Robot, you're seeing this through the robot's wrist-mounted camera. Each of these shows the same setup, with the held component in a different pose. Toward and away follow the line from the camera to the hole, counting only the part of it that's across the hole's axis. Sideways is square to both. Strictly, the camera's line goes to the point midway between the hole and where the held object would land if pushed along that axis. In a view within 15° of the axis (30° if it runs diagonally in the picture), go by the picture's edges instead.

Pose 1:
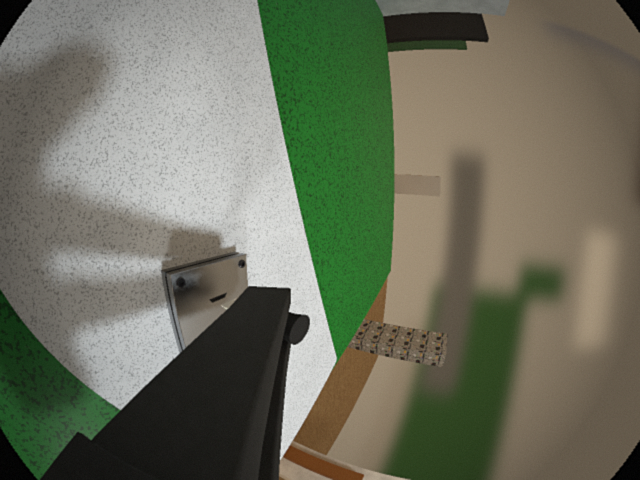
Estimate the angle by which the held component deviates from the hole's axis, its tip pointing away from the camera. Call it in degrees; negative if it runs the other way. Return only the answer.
0
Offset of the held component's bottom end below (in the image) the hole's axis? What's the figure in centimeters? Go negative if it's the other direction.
0.00
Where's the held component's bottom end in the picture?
[229, 303]
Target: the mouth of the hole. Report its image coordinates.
[218, 298]
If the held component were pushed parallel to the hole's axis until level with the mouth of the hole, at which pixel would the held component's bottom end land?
[218, 298]
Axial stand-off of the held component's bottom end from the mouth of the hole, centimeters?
1.09 cm

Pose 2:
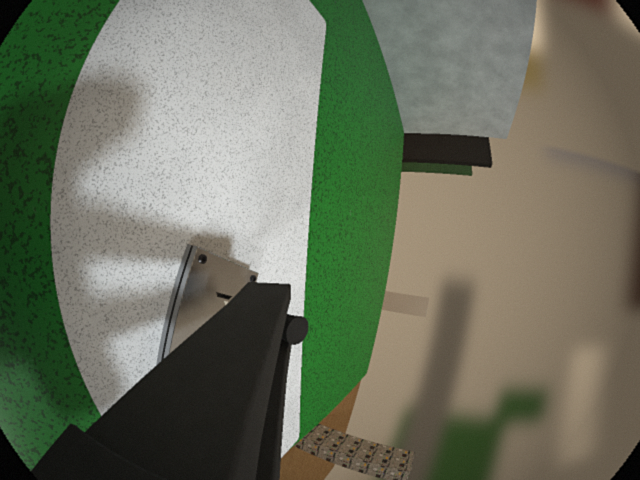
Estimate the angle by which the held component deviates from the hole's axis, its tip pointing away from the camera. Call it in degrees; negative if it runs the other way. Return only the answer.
4
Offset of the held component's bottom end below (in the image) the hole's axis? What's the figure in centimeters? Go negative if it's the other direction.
0.28
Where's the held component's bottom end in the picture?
[232, 304]
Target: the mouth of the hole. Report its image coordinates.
[223, 296]
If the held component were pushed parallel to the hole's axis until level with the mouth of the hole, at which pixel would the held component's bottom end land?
[220, 299]
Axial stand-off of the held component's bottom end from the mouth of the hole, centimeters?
1.15 cm

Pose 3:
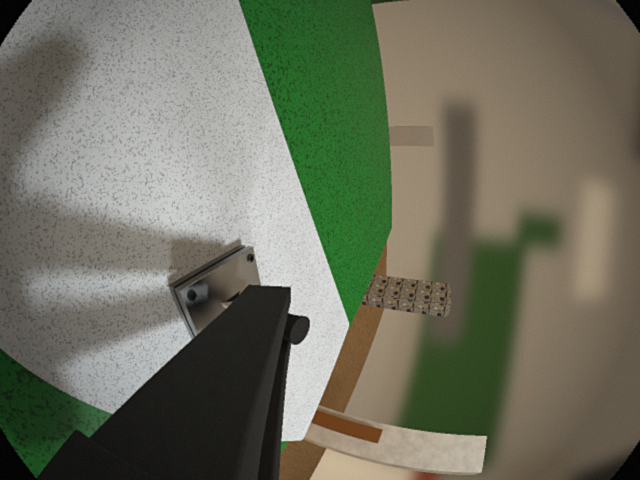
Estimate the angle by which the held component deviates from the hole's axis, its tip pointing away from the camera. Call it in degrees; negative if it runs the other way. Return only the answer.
1
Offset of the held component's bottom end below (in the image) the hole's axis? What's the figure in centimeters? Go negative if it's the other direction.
0.33
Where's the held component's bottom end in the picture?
[229, 303]
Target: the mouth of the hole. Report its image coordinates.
[232, 298]
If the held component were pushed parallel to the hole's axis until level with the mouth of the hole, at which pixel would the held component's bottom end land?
[229, 303]
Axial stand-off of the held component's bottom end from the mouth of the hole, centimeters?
0.03 cm

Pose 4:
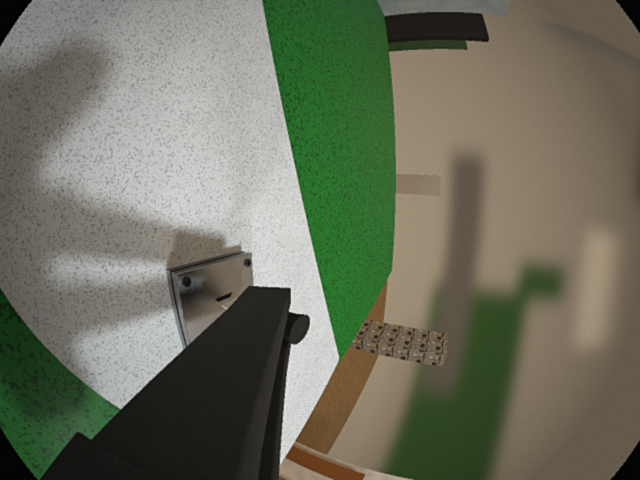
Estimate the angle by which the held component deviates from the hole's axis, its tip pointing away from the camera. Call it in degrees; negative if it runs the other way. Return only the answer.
0
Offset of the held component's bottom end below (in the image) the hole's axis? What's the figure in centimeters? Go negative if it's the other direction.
0.18
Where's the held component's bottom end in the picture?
[229, 303]
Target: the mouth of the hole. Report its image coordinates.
[224, 297]
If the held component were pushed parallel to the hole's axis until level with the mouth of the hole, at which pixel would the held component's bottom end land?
[222, 299]
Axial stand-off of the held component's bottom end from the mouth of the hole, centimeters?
0.72 cm

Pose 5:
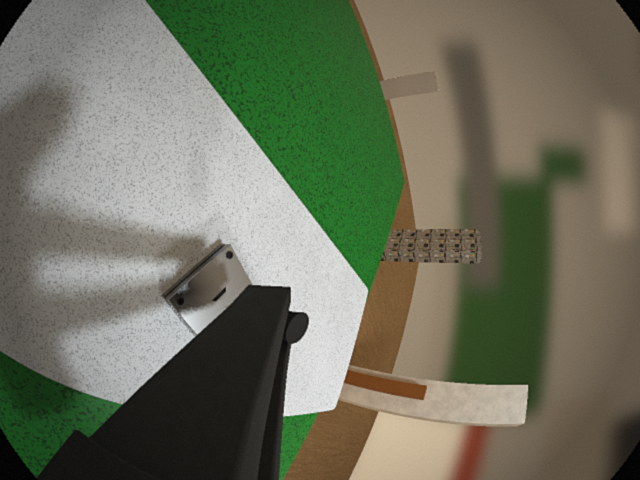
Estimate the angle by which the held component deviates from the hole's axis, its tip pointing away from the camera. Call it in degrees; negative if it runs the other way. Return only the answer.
-2
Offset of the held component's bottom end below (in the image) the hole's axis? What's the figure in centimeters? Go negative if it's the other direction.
0.35
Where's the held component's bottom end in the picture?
[232, 304]
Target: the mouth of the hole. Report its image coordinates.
[219, 294]
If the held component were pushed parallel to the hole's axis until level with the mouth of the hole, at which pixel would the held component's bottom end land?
[214, 298]
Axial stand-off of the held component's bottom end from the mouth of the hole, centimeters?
1.99 cm

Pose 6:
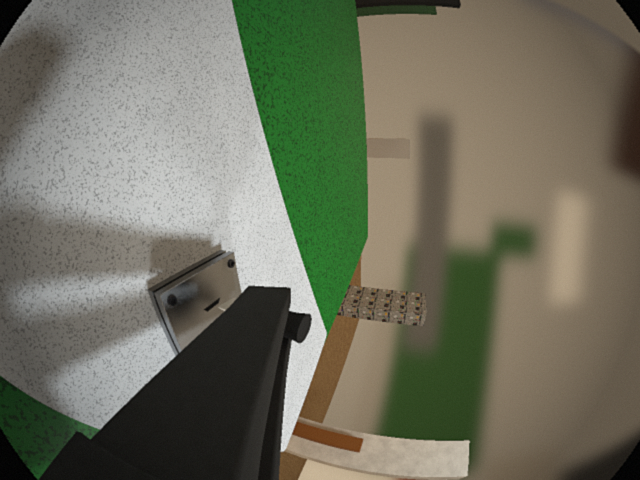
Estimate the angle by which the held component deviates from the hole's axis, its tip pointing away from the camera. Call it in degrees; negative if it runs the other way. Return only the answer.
-1
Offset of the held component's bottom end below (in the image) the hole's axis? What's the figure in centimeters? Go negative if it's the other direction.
-0.32
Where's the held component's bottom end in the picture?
[225, 304]
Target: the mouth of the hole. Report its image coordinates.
[212, 305]
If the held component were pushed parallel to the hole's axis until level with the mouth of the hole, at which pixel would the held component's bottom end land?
[218, 301]
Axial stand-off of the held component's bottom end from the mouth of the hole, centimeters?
0.63 cm

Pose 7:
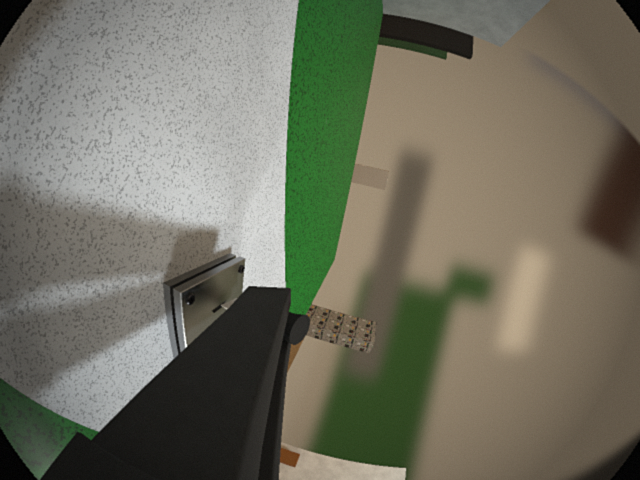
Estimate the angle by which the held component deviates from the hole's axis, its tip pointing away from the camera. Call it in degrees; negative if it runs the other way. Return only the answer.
18
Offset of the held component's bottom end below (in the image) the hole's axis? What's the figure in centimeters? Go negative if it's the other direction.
-0.49
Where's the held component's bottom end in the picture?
[229, 303]
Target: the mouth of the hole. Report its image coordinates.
[219, 307]
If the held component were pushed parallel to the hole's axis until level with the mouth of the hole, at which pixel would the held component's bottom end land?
[225, 301]
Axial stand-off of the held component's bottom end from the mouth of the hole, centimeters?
0.31 cm

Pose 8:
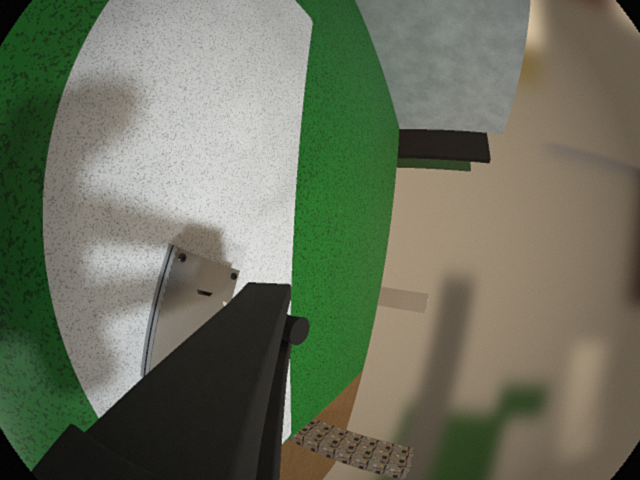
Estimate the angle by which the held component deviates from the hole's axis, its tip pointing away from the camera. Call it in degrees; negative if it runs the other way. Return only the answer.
0
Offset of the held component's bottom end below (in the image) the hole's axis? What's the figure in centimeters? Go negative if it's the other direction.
0.00
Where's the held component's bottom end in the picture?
[229, 304]
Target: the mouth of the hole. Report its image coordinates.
[204, 293]
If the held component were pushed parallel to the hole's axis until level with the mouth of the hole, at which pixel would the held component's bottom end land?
[204, 293]
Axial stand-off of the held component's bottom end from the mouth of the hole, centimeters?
2.67 cm
